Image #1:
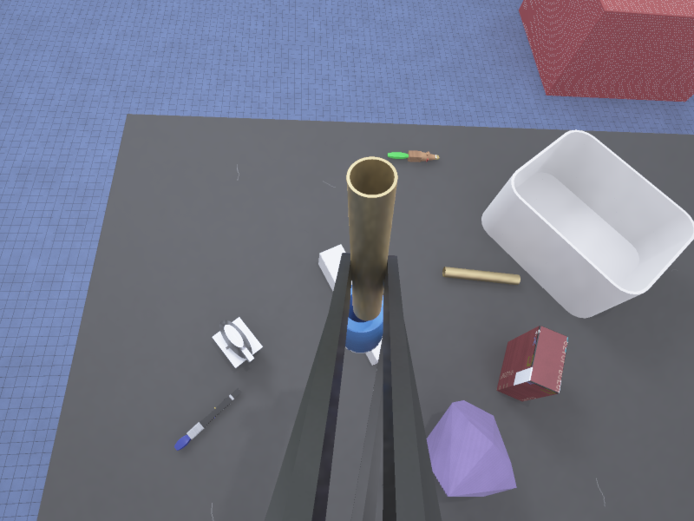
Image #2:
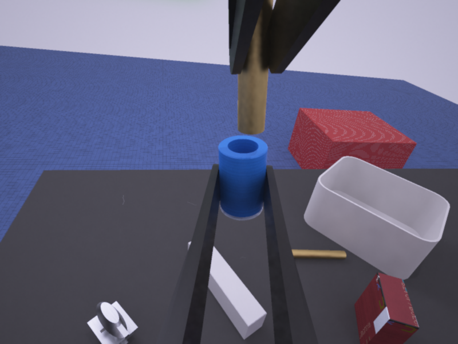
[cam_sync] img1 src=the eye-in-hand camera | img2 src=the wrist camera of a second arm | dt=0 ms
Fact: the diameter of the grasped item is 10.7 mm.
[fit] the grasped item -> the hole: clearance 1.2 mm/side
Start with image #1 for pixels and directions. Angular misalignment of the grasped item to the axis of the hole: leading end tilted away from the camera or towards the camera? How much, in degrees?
0°
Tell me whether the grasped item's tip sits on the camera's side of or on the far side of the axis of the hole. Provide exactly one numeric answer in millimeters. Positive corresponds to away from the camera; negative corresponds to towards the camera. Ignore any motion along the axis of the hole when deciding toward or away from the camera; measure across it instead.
-3.5
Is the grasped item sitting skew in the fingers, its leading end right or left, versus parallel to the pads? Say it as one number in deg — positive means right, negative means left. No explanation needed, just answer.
0
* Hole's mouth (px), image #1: [360, 306]
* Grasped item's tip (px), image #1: [367, 307]
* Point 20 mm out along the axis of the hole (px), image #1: [361, 287]
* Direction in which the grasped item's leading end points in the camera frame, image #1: [0.03, 0.45, 0.89]
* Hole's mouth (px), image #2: [243, 145]
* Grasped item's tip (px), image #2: [250, 128]
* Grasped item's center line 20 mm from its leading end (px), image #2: [252, 76]
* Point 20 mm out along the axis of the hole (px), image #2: [244, 99]
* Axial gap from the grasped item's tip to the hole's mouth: 9.3 mm
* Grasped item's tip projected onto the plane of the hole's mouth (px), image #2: [250, 149]
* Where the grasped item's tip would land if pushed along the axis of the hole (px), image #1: [366, 315]
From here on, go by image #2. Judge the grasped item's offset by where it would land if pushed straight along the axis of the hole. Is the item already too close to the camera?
Yes
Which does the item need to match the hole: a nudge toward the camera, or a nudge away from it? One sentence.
It needs a nudge away from the camera.
